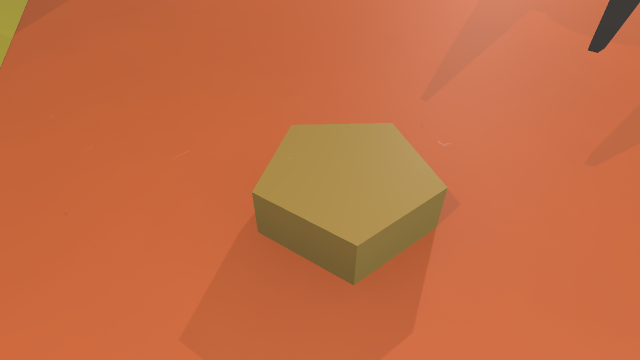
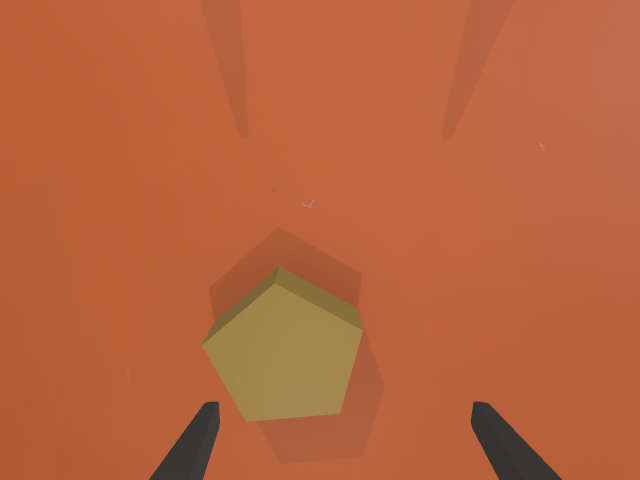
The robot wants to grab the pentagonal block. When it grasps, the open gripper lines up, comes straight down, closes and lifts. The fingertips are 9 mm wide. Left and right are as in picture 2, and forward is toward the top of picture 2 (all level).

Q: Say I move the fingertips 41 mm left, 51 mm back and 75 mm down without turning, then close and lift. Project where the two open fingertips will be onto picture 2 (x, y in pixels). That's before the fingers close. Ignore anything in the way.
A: (181, 392) and (323, 392)

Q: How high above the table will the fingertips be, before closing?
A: 7 mm

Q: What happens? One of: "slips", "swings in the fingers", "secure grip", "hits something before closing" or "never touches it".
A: hits something before closing

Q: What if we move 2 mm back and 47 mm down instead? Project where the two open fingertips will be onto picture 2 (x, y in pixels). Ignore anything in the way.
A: (247, 335) and (425, 336)

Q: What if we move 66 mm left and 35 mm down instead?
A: (65, 346) and (260, 347)

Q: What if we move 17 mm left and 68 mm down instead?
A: (217, 307) and (376, 308)

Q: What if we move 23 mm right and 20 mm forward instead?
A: (297, 350) and (561, 351)

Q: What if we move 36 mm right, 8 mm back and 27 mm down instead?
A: (337, 377) and (536, 377)

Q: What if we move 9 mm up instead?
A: (211, 434) and (485, 434)

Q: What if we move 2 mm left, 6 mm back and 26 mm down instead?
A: (232, 375) and (435, 375)
